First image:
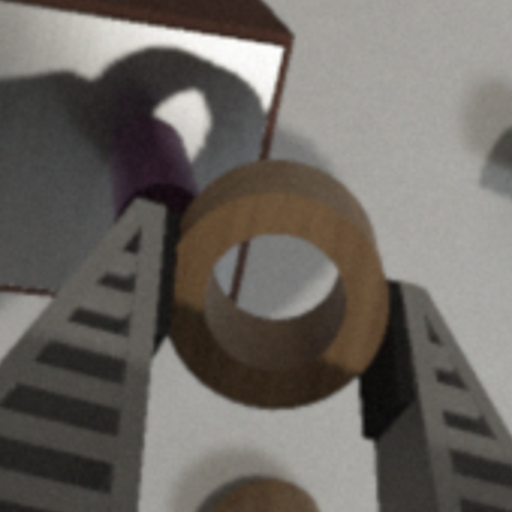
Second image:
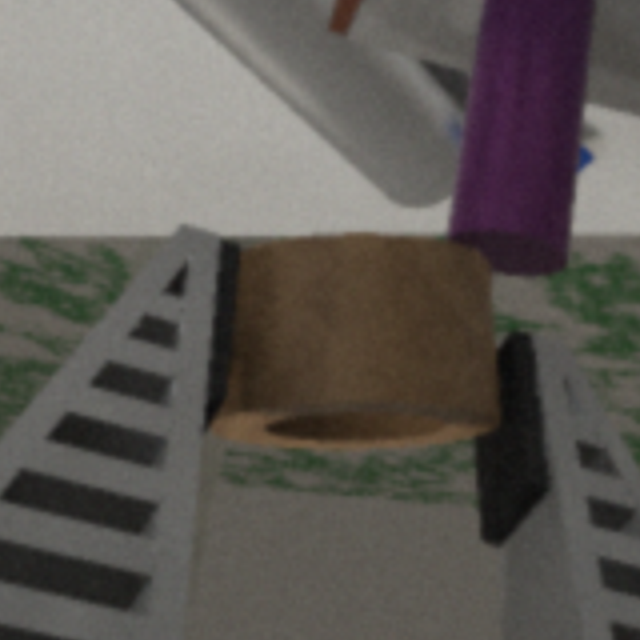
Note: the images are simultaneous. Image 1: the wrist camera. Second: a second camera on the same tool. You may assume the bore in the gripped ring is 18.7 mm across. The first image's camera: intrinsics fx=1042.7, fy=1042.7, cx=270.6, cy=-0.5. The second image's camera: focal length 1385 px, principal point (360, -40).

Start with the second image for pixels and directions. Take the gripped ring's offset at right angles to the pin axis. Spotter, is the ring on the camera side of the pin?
Yes
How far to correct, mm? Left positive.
-16 mm
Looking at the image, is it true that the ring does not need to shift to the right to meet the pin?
No
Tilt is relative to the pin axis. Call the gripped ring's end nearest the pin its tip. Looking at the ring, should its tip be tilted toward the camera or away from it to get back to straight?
away
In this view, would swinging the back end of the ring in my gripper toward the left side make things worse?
No
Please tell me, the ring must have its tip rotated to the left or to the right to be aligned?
To the right.
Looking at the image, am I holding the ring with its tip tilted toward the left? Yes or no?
Yes
